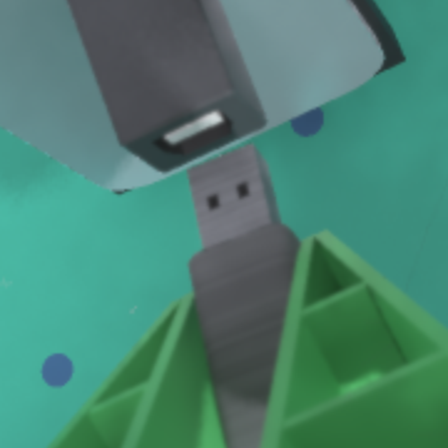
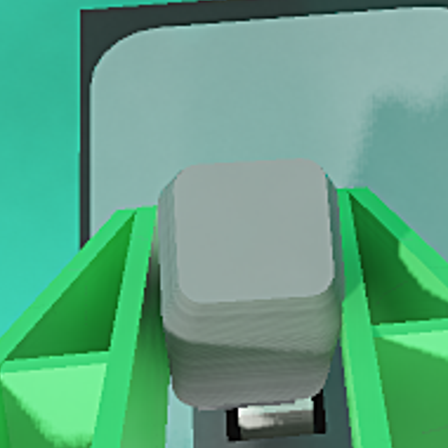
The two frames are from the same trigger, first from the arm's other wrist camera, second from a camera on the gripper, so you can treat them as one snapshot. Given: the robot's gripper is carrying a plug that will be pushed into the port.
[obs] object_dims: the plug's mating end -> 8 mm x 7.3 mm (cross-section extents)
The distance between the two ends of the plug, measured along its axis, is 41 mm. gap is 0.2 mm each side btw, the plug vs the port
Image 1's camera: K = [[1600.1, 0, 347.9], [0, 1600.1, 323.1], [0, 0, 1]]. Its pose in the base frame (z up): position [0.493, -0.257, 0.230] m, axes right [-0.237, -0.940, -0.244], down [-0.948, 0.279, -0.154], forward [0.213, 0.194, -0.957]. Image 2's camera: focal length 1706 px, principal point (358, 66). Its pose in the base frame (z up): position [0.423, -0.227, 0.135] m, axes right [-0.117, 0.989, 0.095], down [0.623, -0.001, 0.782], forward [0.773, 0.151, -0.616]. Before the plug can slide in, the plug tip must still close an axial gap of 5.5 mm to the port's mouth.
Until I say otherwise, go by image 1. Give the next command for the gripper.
Swing the plug's back end 7° right and 16° to the far side, pivoting on its tip. Move the plug 2.3 mm left. Then guide it straight in.
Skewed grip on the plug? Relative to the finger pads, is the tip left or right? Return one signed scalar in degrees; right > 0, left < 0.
4
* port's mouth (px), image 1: (196, 135)
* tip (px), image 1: (232, 171)
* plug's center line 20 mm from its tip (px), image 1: (265, 321)
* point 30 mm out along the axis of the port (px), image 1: (289, 379)
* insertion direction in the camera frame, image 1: [-0.36, -0.90, 0.24]
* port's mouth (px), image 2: (274, 396)
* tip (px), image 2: (244, 364)
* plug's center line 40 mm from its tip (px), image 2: (252, 235)
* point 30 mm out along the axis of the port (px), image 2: (253, 203)
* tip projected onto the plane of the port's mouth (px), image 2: (248, 394)
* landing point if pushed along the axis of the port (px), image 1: (215, 128)
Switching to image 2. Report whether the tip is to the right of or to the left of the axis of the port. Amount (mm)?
left, 2.2 mm
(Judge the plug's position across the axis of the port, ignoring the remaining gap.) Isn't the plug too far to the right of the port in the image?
No
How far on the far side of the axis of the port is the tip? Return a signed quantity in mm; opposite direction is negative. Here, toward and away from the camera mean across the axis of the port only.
0.5
